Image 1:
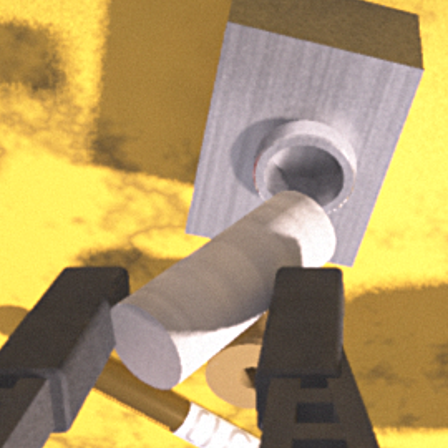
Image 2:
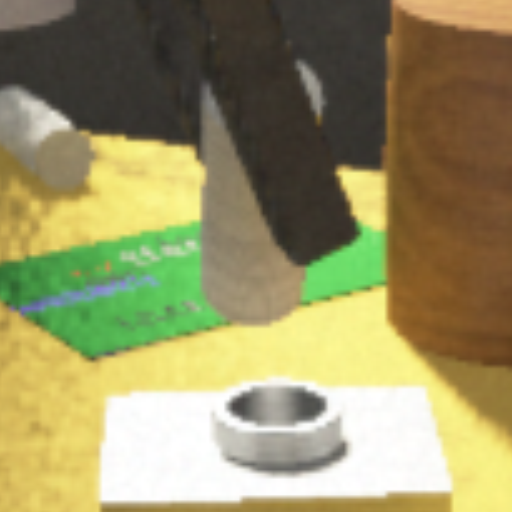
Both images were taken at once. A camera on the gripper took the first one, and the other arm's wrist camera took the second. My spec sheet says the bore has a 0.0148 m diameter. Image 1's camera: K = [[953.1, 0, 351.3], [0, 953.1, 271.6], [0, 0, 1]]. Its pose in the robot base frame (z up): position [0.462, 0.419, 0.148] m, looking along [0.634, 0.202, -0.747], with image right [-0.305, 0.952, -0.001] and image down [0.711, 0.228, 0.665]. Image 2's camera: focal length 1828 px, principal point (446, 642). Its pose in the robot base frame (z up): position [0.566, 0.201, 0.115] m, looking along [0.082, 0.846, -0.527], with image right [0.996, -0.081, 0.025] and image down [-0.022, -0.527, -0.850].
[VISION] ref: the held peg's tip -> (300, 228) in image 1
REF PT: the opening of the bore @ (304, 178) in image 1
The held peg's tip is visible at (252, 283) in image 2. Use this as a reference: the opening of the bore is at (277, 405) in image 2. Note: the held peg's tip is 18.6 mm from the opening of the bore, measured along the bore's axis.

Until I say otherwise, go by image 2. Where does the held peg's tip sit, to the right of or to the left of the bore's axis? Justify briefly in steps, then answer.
Tip at (252, 283), bore at (277, 405)
Gap along the axis ≈ 18.6 mm
Pushed straight in, it lands at (256, 408)
Its miss has a component of 21.0 px to the left
Scale that way ≈ 7.03 px/mm
Offset = 21.0 / 7.03 = 3.0 mm
=> left
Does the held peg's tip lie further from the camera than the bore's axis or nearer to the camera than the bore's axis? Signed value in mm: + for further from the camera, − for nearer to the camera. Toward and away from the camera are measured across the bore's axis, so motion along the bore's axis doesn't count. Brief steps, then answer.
Image 2: tip at (252, 283), bore at (277, 405)
Image 1: tip at (300, 228), bore at (304, 178)
Let g be the gap along the axis, d the offset away from image 2's camera, and s the offset to the right in image 2
s ≈ -3.0 mm
In image 2 it looks 16.6 mm out along the axis: 0.91 g + 0.41 d = 16.6
In image 1 it looks -0.2 mm across the axis (right is positive): 0.98 d - 0.21 s = -0.2
Solving: g = 18.6 mm, d = -0.8 mm
=> -0.8
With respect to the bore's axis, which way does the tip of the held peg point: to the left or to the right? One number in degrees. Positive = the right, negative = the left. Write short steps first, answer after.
Tip at (252, 283)
10 mm back along its center line: (255, 239)
If it were straight, that would be at (250, 213)
The difference has a component of 4.2 px to the right
At about 7.53 px/mm, that's 4.2 / 7.53 = 0.6 mm
Its rear end leans asin(0.6 / 10) = 3° that way, so its tip points to the left
=> -3
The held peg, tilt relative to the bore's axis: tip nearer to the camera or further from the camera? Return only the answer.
further
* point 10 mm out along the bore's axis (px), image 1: (302, 211)
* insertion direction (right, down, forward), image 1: [0.00, -0.67, 0.75]
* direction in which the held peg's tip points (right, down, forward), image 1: [0.55, -0.47, 0.69]
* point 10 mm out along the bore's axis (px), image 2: (275, 340)
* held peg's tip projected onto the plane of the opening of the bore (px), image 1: (304, 164)
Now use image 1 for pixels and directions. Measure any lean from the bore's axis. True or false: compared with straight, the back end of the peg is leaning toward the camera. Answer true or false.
true
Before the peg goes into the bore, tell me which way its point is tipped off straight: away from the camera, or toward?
Away
